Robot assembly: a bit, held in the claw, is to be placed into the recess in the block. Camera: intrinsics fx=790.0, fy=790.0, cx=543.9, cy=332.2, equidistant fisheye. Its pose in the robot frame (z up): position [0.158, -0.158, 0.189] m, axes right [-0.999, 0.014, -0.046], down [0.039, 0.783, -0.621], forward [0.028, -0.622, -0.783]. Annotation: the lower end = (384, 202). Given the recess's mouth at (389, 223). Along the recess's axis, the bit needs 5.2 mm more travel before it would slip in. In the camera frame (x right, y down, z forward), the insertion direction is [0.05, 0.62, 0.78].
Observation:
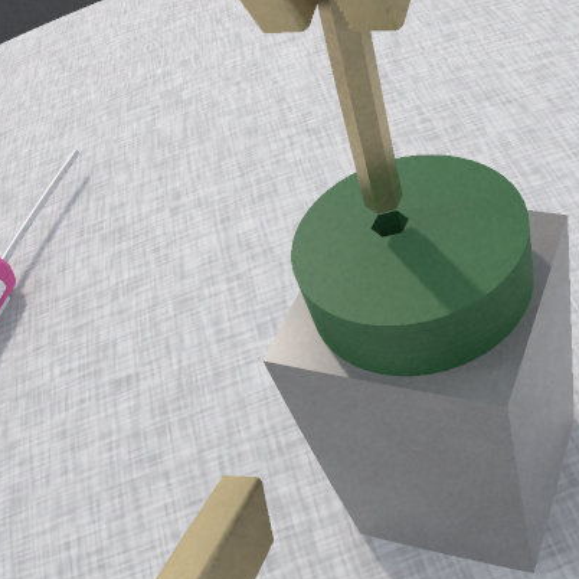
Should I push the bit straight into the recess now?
Not yet. Twist the bit 3.1° clockwise, as seen from its rear end. Then guide it straight in.
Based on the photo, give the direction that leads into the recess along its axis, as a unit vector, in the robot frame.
[0.00, 0.00, -1.00]
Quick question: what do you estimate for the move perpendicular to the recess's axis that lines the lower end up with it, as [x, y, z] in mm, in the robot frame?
[-0.1, 0.1, 0.0]
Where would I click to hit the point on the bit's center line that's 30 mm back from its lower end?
(353, 60)
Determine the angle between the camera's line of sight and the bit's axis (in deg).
49.1°
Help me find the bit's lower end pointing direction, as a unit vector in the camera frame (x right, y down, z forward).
[0.03, 0.62, 0.79]
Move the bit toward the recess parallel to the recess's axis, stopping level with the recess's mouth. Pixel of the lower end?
(389, 223)
